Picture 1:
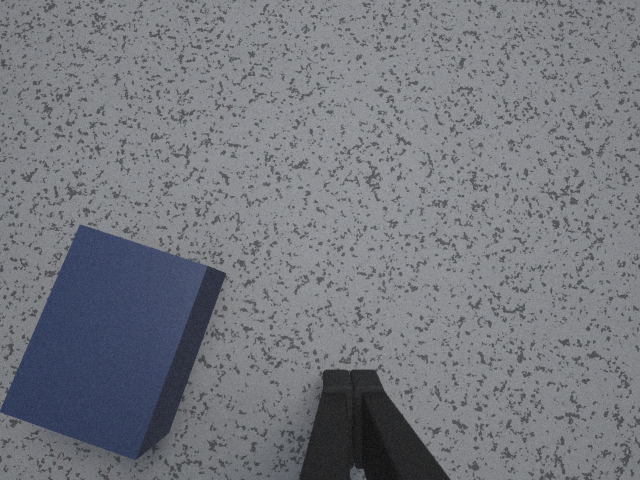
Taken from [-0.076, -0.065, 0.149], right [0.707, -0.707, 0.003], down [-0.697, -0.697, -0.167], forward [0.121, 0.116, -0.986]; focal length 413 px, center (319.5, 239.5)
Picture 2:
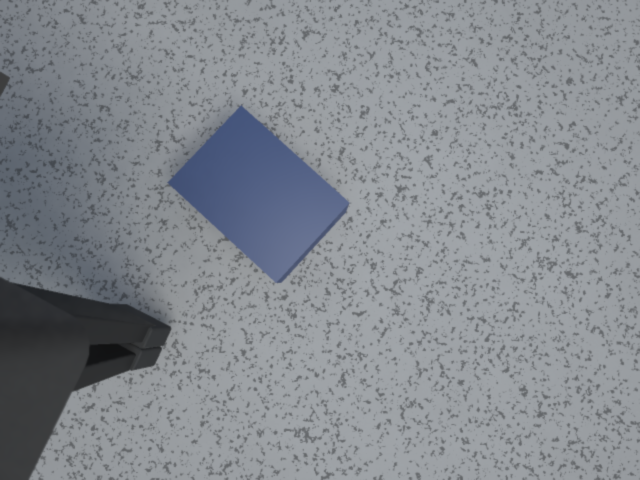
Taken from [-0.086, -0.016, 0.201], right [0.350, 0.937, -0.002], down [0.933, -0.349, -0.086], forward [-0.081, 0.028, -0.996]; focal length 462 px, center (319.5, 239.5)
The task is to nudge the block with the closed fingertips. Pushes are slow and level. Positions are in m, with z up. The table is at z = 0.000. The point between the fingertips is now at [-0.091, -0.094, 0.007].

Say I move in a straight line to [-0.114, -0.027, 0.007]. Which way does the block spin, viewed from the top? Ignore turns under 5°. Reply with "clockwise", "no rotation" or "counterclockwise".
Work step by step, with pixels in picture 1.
The push goes from [349, 405] to [160, 310].
In picture 1, it goes mostly left.
The center of mass is at [126, 334]. Projected to the push's height, it's at [134, 333].
The push's line passes above the center of mass.
Pushing left, above the center of mass, turns it counterclockwise.
Answer: counterclockwise
